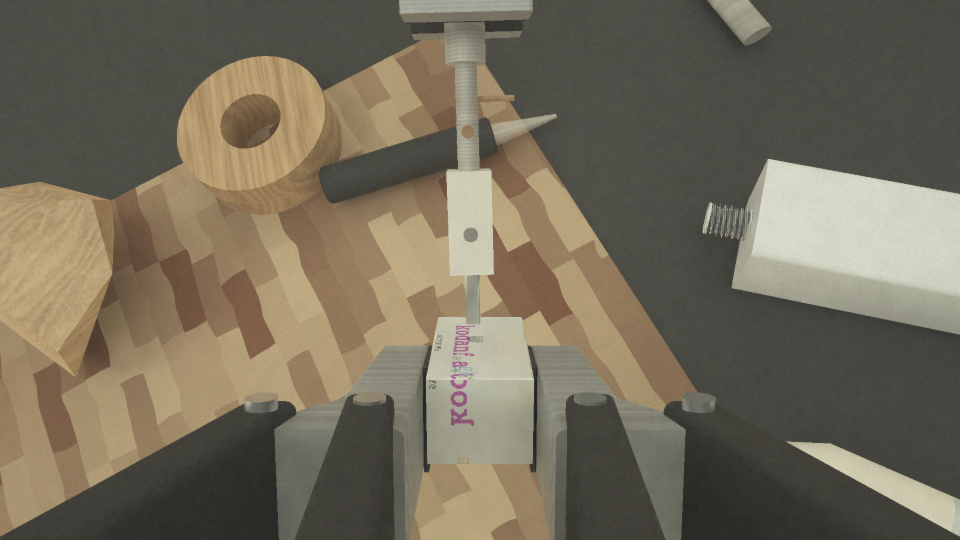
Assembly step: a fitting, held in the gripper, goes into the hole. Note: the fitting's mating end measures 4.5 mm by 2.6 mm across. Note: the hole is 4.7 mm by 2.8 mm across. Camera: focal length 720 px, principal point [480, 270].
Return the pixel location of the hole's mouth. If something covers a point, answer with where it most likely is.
[475, 338]

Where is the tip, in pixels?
[473, 321]

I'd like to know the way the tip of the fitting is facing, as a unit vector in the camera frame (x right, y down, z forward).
[0.03, 0.98, 0.19]

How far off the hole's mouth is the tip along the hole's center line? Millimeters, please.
6.7 mm

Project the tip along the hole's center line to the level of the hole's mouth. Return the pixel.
[473, 356]

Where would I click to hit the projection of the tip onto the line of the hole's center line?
[475, 305]

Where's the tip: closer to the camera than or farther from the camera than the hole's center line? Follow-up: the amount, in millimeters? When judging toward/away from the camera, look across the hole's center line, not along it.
Closer, 10.6 mm

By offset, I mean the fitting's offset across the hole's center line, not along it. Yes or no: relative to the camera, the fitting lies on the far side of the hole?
No

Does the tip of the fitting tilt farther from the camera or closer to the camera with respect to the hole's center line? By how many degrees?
Closer, 2°

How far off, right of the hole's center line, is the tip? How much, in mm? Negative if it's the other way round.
-0.4

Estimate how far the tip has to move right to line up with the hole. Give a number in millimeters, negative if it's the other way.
+0.4
